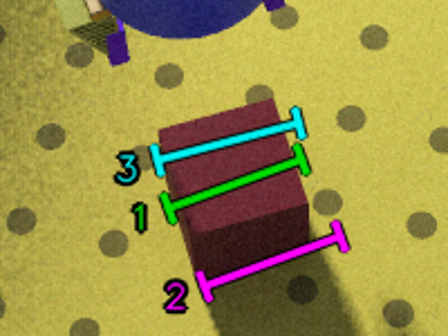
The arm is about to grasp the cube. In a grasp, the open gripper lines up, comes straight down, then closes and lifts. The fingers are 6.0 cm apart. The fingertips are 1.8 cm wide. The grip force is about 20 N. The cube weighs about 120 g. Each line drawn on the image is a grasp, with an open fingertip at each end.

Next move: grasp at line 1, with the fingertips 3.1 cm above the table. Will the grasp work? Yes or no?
Yes
